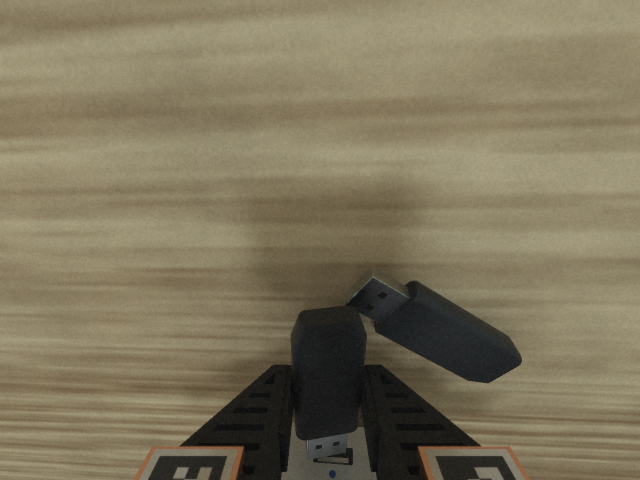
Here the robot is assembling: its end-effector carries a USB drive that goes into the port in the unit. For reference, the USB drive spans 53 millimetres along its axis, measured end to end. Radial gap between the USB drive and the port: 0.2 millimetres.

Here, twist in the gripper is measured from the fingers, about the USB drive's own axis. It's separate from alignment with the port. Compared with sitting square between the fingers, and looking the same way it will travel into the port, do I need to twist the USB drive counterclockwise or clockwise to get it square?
clockwise
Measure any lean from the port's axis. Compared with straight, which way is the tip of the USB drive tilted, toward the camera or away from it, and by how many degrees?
Toward the camera, 6°
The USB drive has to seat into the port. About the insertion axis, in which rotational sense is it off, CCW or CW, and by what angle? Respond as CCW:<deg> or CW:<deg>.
CCW:14
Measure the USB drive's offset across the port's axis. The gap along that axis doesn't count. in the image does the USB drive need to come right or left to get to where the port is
right
